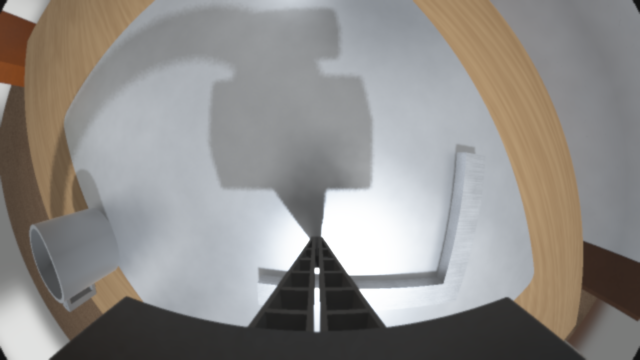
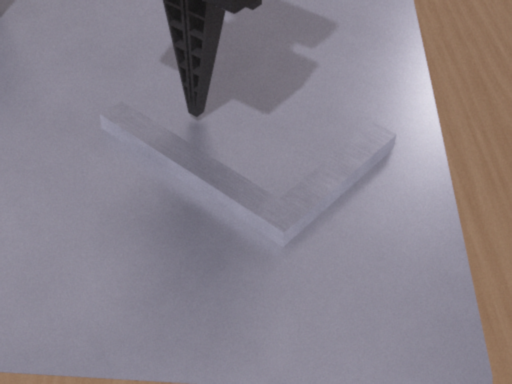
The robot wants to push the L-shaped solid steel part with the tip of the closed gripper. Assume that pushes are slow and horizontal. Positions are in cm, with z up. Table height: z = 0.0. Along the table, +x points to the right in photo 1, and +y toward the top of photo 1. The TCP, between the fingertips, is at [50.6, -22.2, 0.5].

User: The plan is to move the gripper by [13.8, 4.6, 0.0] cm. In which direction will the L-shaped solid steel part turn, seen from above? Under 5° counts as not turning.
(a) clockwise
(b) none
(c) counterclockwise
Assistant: a
